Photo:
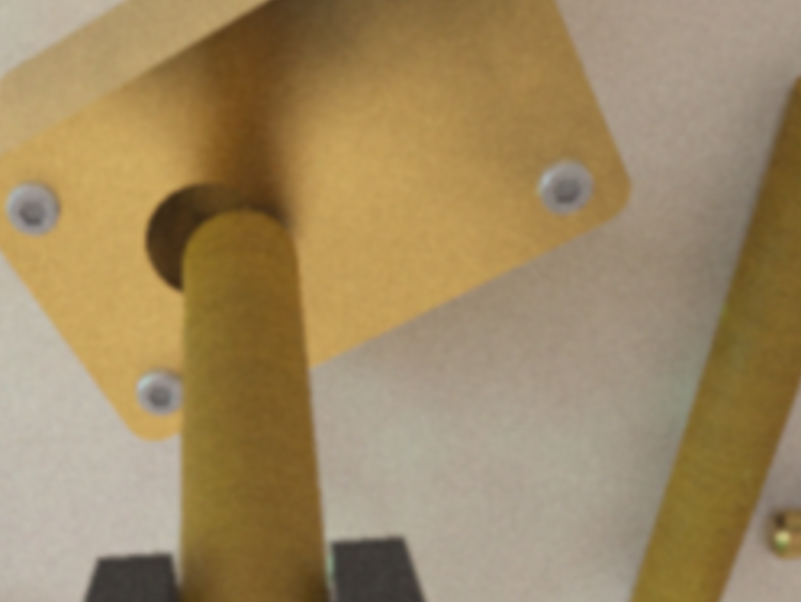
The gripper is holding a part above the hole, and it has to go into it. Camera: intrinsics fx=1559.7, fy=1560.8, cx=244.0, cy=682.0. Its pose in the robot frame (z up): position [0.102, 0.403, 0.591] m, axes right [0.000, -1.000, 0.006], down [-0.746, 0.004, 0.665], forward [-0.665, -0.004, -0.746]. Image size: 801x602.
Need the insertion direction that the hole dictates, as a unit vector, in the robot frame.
[0.00, 0.00, -1.00]
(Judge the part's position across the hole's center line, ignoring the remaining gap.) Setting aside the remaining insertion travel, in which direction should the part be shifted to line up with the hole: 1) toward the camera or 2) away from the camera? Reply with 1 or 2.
1
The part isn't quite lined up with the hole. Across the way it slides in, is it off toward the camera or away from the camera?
away
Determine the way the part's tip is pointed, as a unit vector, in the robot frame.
[0.02, 0.02, -1.00]
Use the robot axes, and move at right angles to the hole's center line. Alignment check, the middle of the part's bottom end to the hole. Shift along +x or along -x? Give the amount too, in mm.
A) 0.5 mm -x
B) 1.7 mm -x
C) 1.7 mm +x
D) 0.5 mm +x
C
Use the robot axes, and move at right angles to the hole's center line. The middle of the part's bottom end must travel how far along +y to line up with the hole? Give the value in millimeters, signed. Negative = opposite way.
3.3
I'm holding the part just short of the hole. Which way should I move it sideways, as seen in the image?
Left.
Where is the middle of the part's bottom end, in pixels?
[241, 264]
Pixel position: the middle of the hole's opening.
[206, 242]
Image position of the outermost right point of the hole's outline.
[269, 243]
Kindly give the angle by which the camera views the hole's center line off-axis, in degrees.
26 degrees
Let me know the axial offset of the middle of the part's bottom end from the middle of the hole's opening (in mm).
1.3 mm
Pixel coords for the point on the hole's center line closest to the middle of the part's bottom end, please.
[206, 248]
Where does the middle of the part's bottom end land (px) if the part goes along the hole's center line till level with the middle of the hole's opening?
[241, 258]
